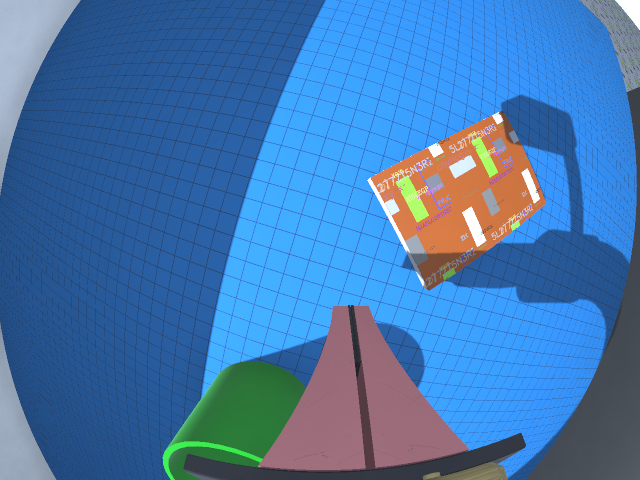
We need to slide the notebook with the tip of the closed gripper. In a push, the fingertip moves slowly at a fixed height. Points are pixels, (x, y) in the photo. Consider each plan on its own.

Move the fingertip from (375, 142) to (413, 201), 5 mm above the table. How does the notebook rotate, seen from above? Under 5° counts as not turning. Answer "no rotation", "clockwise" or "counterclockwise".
counterclockwise

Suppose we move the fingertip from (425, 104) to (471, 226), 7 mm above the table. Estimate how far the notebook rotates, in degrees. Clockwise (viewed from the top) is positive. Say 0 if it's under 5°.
-18

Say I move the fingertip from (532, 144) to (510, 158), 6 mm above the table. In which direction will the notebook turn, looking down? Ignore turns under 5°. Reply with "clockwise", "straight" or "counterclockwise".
straight

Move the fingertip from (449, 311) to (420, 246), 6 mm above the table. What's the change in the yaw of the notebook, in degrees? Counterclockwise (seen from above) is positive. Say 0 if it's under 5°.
-19

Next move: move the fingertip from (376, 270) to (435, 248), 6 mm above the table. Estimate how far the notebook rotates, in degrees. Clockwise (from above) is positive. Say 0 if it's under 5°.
-8

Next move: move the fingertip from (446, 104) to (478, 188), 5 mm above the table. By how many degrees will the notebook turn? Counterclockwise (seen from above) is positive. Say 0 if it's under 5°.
-22

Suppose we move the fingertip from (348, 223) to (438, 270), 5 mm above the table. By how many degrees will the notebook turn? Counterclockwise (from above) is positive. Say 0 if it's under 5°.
21

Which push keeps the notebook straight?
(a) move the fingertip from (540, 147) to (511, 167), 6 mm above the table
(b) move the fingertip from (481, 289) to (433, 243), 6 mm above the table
(a)

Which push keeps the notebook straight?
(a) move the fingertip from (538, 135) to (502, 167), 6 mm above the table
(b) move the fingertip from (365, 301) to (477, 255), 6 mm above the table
(a)

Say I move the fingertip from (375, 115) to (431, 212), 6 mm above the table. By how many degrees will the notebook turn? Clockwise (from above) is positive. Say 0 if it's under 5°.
-30

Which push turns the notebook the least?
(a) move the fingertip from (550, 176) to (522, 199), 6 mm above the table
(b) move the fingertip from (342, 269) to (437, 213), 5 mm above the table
(b)

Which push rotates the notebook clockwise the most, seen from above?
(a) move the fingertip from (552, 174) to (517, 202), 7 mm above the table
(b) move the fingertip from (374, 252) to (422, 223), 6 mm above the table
(a)
